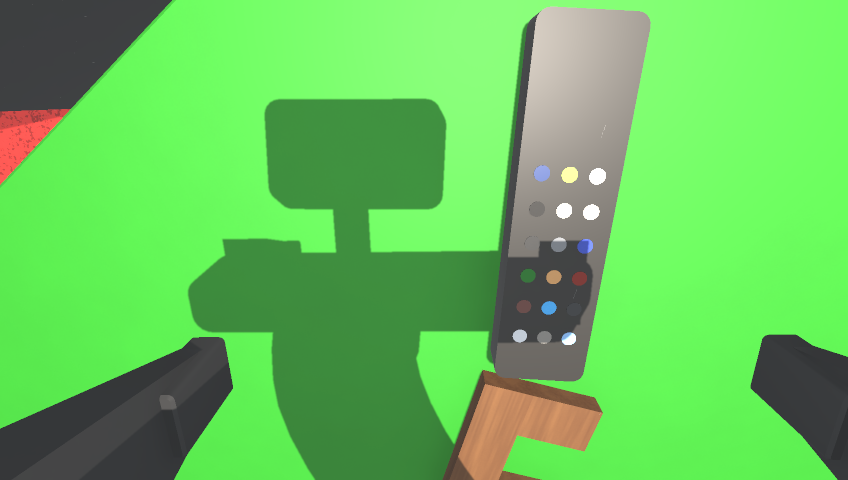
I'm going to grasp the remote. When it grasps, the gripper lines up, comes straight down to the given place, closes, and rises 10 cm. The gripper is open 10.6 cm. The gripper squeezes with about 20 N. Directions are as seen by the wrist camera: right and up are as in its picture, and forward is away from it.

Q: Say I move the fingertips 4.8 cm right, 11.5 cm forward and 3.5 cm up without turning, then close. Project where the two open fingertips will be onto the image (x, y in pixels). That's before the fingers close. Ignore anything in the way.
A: (441, 218) and (671, 215)

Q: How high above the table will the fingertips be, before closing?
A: 1.0 cm

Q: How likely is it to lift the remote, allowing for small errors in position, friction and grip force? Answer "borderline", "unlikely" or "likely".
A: likely
